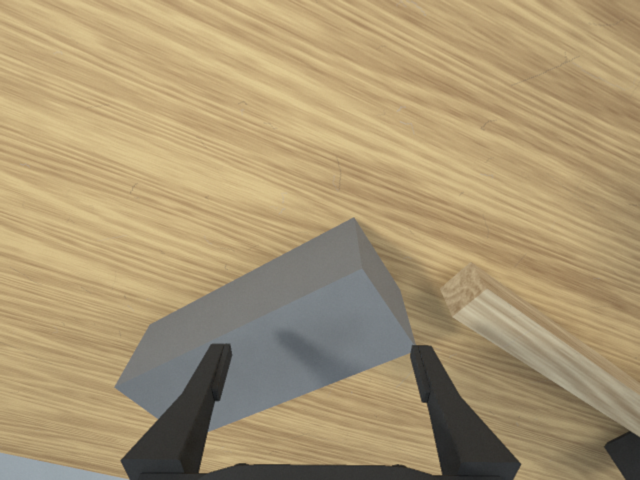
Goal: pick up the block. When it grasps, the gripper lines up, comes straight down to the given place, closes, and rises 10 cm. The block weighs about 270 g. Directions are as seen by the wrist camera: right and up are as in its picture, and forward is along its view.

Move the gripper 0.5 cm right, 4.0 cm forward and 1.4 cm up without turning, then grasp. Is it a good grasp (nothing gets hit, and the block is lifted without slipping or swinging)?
No.

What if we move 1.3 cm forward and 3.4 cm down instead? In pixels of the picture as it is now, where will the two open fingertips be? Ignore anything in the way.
(239, 427) and (402, 428)
